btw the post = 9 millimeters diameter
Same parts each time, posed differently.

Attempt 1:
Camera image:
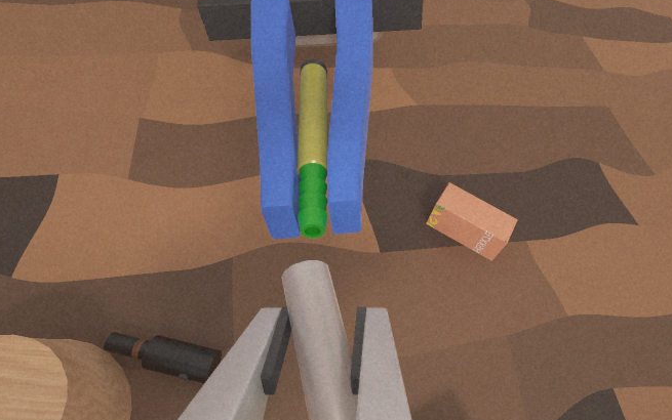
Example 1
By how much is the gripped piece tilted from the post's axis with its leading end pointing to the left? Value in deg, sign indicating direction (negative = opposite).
12
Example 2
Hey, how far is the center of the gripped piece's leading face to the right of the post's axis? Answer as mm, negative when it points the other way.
-1.9
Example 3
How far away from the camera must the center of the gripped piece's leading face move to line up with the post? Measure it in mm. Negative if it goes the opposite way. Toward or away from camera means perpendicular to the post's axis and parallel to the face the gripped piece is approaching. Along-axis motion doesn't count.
-4.5

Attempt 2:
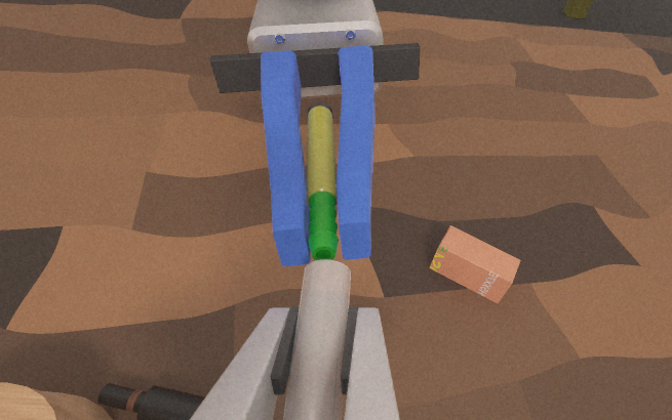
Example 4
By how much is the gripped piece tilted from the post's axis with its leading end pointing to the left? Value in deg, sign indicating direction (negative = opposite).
-7
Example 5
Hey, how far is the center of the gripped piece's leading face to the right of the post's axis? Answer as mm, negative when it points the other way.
1.0
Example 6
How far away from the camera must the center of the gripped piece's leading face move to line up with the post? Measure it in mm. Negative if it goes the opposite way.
-1.1

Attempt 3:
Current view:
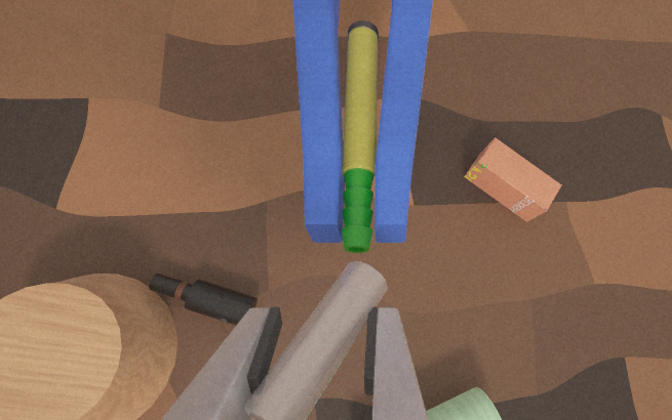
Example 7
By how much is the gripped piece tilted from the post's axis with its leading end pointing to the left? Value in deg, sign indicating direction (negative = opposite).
-29
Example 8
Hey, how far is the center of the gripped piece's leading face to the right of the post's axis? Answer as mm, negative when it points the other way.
3.2
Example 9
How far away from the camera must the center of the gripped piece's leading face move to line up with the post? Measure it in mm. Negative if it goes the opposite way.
-4.5

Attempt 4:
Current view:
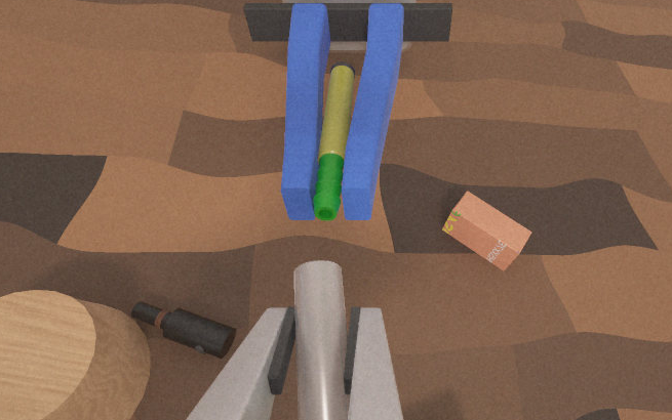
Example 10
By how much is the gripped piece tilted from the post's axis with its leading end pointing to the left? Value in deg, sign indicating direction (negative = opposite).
10
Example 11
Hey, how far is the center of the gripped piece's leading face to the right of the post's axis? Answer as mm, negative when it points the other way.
-0.3
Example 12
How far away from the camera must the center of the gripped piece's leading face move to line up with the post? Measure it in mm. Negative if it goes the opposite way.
1.3

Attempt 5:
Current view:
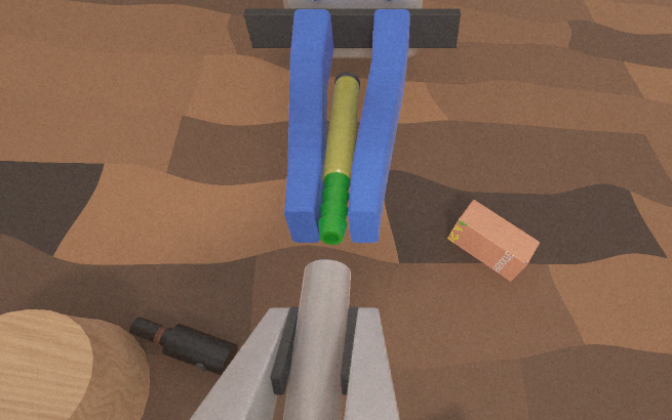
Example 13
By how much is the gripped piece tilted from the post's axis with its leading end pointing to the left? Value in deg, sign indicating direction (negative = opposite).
0
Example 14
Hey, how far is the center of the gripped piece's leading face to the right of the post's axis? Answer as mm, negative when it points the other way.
0.0
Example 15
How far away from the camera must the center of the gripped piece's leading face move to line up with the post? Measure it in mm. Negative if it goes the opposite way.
0.0

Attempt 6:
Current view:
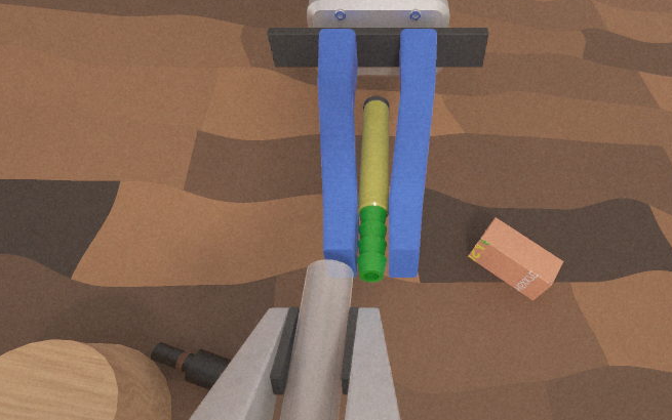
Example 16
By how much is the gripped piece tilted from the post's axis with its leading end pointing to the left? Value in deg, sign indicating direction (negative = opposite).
-2
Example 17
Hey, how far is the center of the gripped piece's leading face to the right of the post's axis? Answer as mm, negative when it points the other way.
-11.8
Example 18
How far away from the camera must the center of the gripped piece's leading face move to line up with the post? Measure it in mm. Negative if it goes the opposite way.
2.3
